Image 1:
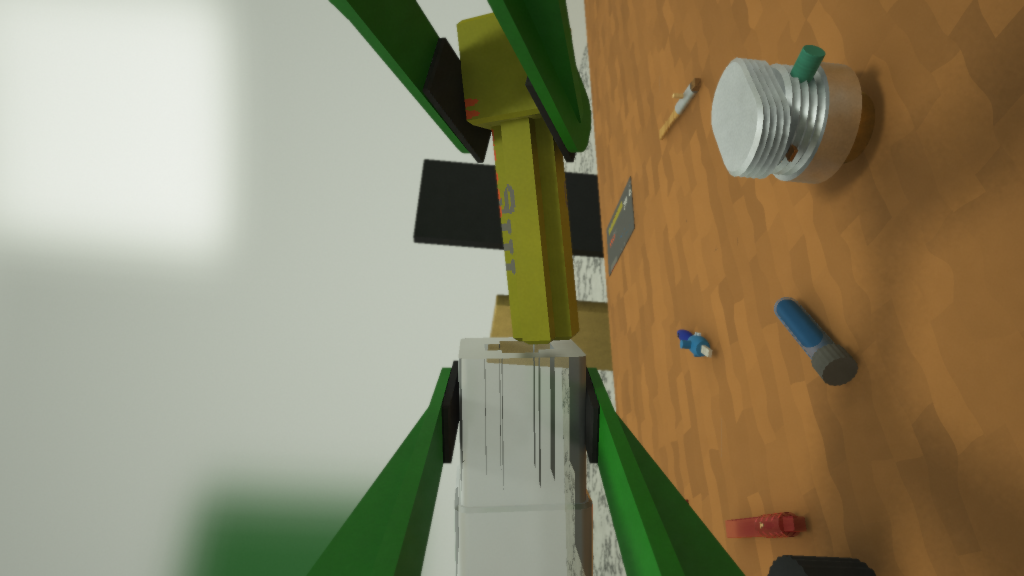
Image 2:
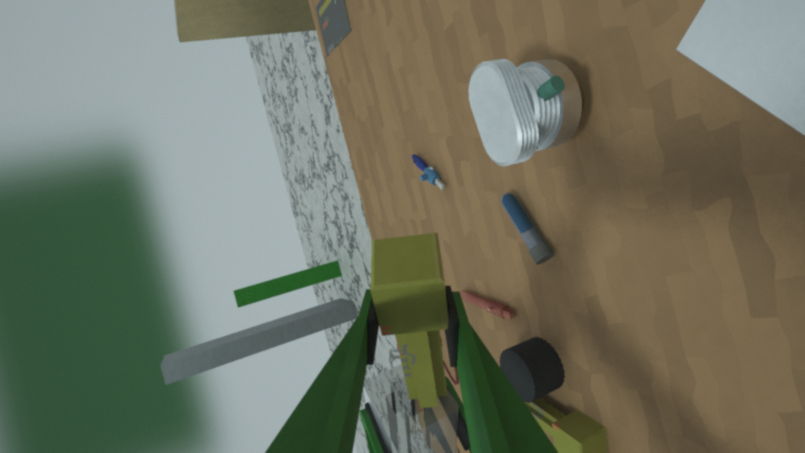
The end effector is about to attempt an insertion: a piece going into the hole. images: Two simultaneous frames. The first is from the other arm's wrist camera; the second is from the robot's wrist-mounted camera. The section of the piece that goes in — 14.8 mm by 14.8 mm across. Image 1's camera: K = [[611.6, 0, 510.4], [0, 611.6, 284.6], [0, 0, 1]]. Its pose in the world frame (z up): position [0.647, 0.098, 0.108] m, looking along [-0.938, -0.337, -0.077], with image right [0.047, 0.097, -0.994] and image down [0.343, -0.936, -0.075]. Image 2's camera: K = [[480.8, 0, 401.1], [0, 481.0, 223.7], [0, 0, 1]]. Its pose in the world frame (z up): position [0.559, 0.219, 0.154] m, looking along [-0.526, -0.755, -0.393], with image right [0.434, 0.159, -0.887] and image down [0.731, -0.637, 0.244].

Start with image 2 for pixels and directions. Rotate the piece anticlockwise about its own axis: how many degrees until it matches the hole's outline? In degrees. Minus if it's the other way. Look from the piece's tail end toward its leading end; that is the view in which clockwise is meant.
25

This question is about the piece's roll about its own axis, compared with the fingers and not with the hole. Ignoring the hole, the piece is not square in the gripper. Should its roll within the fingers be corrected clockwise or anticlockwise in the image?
Clockwise

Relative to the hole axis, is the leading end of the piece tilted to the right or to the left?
Right

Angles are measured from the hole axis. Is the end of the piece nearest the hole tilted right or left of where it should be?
right

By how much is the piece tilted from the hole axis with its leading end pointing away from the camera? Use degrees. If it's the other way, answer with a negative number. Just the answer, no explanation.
3

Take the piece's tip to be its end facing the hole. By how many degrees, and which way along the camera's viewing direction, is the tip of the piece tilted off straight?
3° away from the camera

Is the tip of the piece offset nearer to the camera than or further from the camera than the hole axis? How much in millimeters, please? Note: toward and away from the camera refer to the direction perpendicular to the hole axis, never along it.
Further, 0.1 mm

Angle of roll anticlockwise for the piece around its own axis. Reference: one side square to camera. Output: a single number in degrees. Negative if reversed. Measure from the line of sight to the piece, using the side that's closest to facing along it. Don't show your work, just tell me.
-4

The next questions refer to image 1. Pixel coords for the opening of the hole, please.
[518, 346]

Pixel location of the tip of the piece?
[546, 338]

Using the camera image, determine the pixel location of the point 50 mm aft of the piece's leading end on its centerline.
[526, 130]

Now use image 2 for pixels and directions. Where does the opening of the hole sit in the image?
[409, 395]

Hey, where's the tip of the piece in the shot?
[427, 390]

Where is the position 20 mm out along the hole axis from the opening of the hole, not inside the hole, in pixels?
[407, 364]

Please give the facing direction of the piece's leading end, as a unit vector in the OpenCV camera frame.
[0.12, 0.75, 0.65]

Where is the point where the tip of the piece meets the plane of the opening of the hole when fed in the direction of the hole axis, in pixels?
[428, 394]

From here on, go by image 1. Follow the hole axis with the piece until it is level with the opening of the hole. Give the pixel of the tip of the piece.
[546, 348]

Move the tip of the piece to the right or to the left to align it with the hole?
Left

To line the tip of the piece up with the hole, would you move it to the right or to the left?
Left

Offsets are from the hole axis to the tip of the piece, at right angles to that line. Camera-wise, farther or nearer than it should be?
Nearer

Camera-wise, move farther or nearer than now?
Farther
